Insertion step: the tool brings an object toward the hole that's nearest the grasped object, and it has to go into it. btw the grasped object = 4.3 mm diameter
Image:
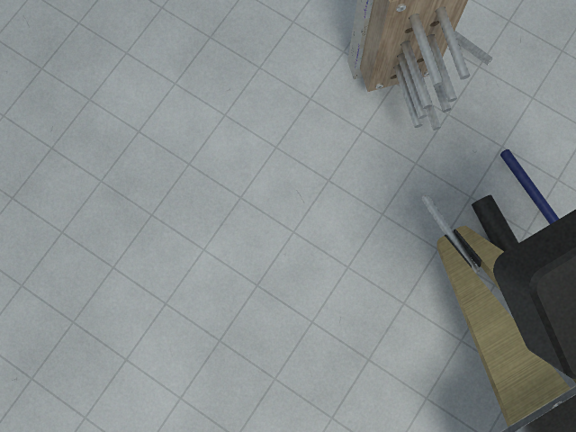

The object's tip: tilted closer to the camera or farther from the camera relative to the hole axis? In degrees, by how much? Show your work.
If it were straight, the object would be seen about 78° from end-on
It's seen about 77° from end-on
Its rear end leans 78 - 77 = 1° closer to the camera, so its tip points farther from the camera
Final answer: Farther, 1°
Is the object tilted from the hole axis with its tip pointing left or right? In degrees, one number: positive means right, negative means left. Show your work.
Tip at [423, 195]
30 mm back along its center line: [457, 245]
If it were straight, that would be at [443, 252]
The difference has a component of 15.9 px right
At about 2.11 px/mm, that's 15.9 / 2.11 = 7.5 mm
Its rear end leans asin(7.5 / 30) = 14° that way, so its tip points left
Final answer: -14
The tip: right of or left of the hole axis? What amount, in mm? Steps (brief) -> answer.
Tip at [423, 195], hole at [394, 76]
Gap along the axis ≈ 63.7 mm
Pushed straight in, it lands at [385, 81]
Its miss has a component of 10.5 px left
Scale that way ≈ 1.98 px/mm
Offset = 10.5 / 1.98 = 5.3 mm
Final answer: Left, 5.3 mm
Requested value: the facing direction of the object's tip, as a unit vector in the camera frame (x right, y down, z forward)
[-0.49, -0.82, 0.29]
